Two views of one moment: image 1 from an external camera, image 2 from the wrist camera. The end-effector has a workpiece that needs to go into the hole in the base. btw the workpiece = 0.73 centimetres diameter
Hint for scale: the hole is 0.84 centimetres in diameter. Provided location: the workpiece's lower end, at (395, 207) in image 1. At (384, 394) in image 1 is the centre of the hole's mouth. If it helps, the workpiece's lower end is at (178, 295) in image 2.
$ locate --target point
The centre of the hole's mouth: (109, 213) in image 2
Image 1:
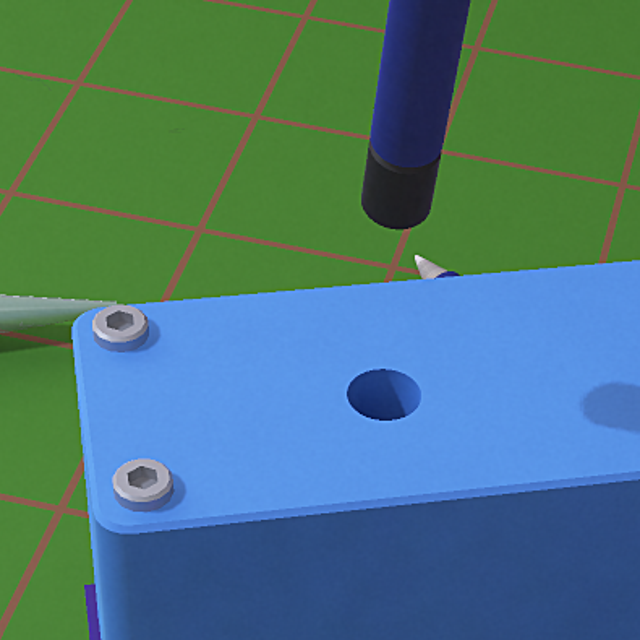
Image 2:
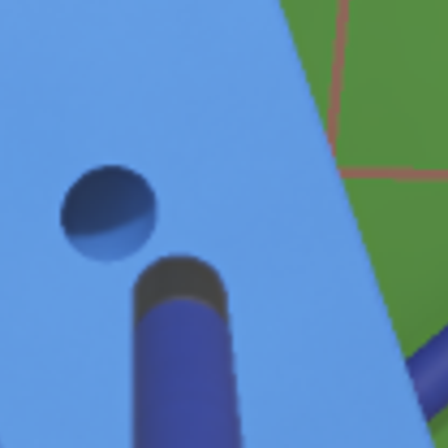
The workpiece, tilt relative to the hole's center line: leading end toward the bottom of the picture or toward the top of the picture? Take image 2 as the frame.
up
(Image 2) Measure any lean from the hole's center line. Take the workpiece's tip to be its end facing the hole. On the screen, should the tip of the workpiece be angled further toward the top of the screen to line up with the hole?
No
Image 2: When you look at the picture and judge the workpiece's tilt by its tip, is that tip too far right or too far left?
The tip is too far right.
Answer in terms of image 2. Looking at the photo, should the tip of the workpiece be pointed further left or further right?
It should be pointed further left.
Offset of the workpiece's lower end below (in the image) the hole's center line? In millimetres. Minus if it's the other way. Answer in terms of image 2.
0.0
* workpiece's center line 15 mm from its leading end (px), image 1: (411, 108)
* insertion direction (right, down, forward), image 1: [-0.06, 0.69, 0.72]
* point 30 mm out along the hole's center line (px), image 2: (189, 307)
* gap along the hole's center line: 26.5 mm
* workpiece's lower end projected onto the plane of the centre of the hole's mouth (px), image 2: (109, 214)
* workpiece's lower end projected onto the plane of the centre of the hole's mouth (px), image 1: (384, 394)
